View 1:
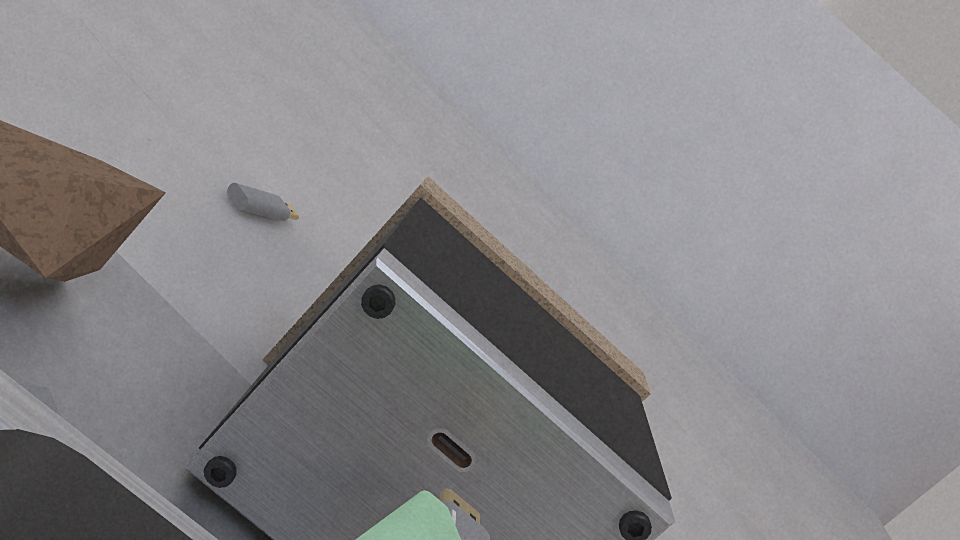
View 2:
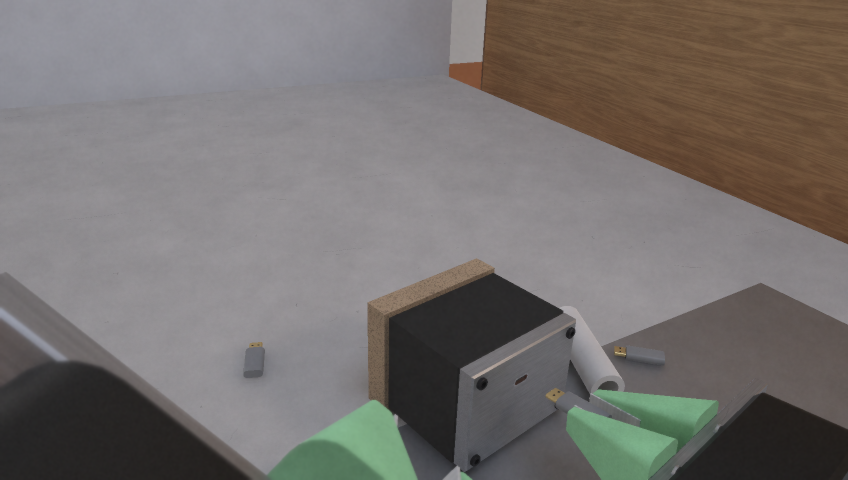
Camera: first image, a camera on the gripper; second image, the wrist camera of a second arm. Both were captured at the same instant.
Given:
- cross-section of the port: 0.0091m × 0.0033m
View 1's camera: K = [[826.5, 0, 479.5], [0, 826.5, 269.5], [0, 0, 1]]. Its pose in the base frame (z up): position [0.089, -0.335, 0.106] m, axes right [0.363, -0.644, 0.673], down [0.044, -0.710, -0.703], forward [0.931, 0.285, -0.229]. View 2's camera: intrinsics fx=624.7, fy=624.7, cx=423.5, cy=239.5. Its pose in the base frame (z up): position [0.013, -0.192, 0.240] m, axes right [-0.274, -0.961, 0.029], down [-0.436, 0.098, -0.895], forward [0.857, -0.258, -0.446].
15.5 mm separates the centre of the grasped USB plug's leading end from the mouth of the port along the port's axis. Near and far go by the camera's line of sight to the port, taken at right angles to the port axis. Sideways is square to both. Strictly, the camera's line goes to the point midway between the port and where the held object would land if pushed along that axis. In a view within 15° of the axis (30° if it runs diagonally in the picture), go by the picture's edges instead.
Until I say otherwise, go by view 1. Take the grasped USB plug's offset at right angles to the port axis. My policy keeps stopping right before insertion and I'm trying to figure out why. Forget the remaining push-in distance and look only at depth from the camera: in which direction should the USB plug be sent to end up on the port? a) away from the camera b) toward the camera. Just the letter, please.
b
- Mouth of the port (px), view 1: x=451, y=450
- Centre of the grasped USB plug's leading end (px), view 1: x=460, y=505
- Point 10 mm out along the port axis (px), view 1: x=446, y=476
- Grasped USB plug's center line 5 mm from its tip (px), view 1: x=459, y=520
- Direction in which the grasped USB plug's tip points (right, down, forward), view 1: [0.00, -0.22, 0.98]
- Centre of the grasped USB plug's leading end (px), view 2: x=550, y=392
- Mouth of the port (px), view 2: x=521, y=379
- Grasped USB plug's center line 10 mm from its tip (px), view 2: x=567, y=402
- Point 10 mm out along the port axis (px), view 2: x=536, y=390
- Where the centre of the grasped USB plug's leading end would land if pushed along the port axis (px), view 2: x=526, y=376
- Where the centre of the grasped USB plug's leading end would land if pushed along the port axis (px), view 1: x=467, y=461

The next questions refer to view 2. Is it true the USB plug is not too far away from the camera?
No
